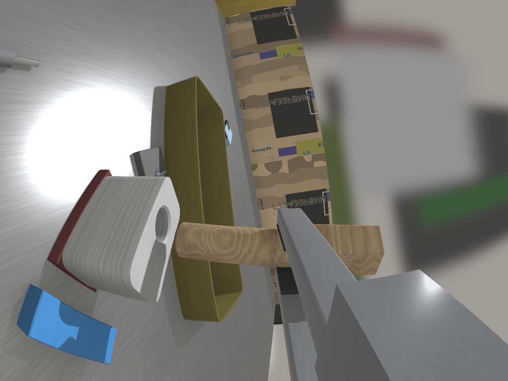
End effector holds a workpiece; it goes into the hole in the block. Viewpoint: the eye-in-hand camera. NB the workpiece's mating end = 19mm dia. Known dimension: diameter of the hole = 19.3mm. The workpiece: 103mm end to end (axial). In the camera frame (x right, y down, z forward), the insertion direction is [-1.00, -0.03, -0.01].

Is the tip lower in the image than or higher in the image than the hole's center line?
Lower
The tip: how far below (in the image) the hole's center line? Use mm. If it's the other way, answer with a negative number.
7
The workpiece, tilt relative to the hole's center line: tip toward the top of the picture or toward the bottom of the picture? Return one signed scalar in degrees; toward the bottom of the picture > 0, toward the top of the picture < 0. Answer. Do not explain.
-2
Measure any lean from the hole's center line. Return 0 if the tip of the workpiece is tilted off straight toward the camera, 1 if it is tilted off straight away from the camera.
1
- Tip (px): (179, 239)
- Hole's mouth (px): (163, 225)
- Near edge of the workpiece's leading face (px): (173, 239)
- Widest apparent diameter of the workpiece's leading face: 28 px
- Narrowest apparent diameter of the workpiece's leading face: 11 px
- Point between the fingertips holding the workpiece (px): (287, 243)
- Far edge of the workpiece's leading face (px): (185, 239)
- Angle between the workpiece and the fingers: 85°
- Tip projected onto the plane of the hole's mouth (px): (163, 237)
